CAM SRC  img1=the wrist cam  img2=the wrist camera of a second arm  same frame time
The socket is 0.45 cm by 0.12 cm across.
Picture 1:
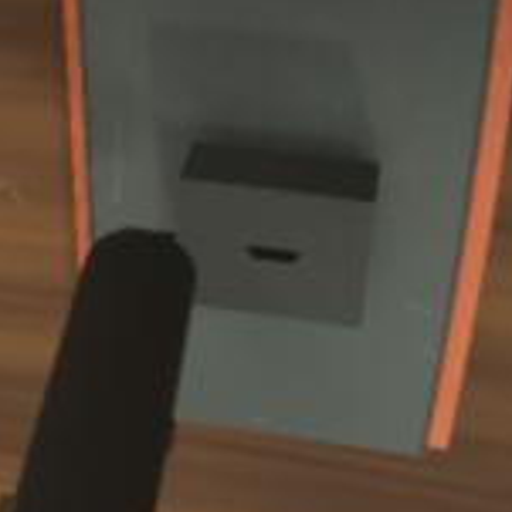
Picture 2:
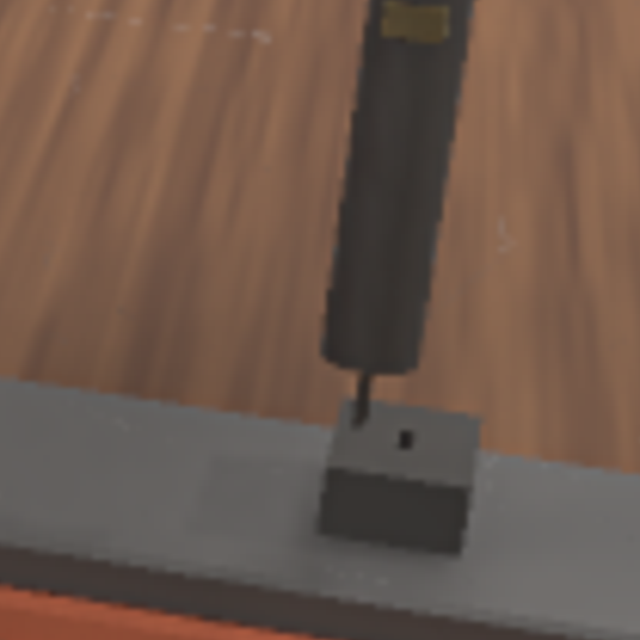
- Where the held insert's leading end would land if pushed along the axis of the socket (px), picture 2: [351, 477]

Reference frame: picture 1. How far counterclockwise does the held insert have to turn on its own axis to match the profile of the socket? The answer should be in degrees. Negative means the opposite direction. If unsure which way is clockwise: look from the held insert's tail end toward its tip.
1

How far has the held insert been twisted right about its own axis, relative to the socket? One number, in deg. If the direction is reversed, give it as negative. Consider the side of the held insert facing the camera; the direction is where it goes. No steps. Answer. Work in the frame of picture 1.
1
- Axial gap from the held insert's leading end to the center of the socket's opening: 5 mm
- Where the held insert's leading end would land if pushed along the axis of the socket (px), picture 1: [161, 202]
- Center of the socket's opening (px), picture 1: [273, 254]
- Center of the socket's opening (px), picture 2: [406, 440]
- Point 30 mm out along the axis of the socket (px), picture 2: [459, 99]
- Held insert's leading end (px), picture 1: [148, 235]

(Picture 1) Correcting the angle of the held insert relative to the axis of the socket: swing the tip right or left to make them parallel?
Right
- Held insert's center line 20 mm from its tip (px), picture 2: [394, 182]
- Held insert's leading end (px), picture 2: [360, 421]
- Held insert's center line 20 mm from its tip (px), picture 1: [110, 399]

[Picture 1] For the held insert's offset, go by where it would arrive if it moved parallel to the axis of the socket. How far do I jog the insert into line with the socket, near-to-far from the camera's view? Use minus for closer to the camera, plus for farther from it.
+2 mm

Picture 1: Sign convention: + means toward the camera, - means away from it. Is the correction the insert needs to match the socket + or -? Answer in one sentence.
The correction is -.

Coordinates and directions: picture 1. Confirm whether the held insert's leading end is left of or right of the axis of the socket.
Left

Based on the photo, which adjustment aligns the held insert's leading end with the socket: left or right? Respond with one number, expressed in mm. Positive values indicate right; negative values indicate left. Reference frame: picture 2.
4

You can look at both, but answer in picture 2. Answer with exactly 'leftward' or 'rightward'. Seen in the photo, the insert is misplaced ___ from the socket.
leftward
